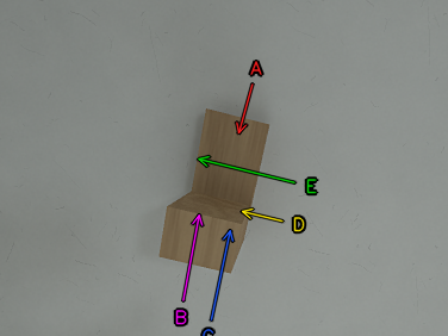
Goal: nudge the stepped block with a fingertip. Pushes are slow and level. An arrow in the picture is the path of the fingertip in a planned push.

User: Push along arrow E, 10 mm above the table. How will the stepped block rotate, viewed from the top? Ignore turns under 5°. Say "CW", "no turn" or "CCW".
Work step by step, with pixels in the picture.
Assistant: The push goes from [294, 182] to [198, 159].
In the picture, it goes mostly left.
The center of mass is at [217, 204]. Projected to the push's height, it's at [222, 199].
The push's line passes above the center of mass.
Pushing left, above the center of mass, turns it counterclockwise.
Answer: CCW
